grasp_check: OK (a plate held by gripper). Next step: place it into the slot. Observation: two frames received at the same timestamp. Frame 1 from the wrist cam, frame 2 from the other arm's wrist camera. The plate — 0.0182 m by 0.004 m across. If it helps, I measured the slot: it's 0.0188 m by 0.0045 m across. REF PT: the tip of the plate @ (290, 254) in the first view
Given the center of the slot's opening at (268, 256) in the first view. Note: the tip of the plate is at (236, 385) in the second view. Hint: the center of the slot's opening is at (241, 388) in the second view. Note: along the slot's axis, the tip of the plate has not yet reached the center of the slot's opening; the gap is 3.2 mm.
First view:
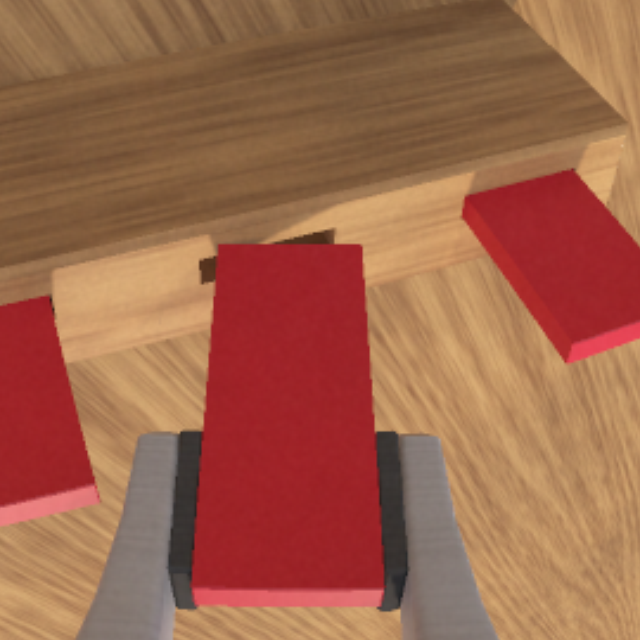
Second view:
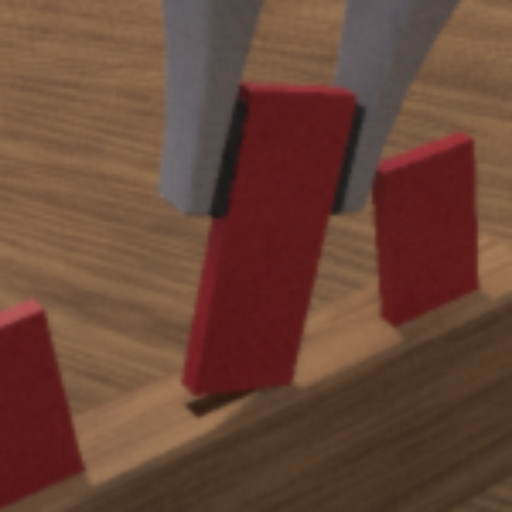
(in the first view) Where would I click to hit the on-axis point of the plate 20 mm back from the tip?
(289, 374)

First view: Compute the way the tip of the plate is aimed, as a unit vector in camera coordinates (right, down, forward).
[0.01, -0.62, 0.79]

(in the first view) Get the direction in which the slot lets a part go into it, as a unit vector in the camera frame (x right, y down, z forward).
[-0.33, -0.59, 0.73]

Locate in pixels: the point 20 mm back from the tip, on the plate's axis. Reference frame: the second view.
(260, 268)

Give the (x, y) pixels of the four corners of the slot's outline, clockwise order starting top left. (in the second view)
(183, 405), (282, 360), (297, 372), (197, 418)

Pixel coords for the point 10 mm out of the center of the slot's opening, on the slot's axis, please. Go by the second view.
(233, 337)

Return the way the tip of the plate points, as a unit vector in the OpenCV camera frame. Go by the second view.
[-0.23, 0.90, 0.37]

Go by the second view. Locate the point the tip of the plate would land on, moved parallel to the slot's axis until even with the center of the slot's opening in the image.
(239, 401)

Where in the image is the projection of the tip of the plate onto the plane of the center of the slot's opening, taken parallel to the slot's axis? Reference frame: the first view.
(281, 238)

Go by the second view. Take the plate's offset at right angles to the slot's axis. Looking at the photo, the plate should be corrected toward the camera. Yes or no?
No

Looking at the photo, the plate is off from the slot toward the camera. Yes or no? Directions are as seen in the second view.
Yes

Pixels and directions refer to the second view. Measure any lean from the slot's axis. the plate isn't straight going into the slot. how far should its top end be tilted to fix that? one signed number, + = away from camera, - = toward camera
-8.0°

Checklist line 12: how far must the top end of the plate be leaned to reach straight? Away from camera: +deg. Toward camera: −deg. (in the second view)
-8.0°
